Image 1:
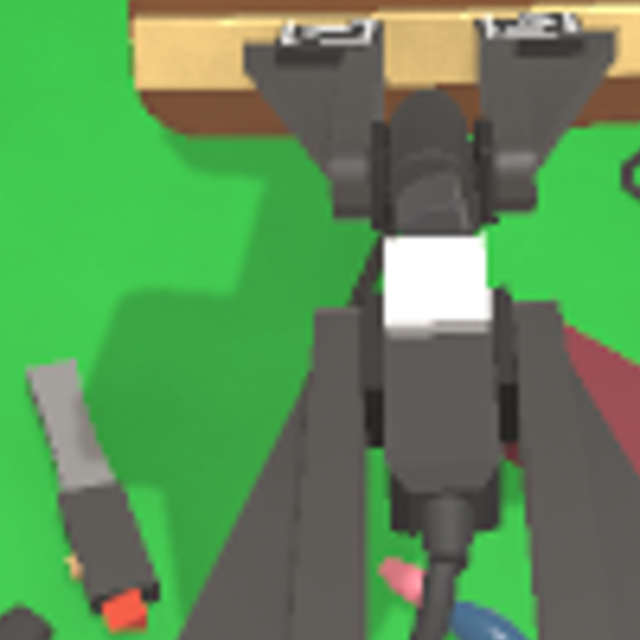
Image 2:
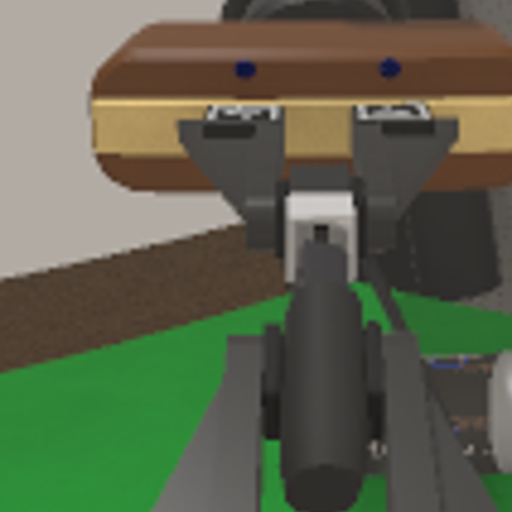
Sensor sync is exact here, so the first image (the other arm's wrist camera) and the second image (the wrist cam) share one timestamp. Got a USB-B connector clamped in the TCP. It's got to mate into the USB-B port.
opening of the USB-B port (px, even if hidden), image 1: (435, 273)
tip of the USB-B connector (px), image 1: (434, 241)
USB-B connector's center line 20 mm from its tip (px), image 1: (433, 183)
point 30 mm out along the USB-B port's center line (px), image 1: (429, 111)
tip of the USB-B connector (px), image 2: (321, 260)
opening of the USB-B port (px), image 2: (321, 249)
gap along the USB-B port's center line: 5.3 mm
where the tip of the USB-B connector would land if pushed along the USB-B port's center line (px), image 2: (321, 249)
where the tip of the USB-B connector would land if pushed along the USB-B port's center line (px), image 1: (435, 273)
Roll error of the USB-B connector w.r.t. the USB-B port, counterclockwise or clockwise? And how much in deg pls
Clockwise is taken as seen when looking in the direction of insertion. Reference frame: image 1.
clockwise, 13°
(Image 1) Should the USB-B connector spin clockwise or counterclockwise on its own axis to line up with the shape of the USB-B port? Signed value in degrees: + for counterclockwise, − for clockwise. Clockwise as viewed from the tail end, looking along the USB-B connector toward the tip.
13
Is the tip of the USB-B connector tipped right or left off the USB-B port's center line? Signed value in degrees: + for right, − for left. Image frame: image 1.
0
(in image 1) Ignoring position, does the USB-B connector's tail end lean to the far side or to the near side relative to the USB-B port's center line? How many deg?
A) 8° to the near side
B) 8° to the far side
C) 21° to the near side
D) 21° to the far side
D
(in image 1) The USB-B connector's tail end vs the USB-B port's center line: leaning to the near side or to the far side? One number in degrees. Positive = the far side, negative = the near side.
21
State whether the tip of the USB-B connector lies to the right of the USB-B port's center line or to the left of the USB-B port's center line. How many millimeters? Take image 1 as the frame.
0.0 mm
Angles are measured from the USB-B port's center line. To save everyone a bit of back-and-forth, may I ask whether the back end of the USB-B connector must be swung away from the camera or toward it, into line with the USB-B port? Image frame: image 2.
Toward
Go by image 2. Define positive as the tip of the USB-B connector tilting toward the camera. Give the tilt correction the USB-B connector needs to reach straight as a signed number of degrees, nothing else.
-21
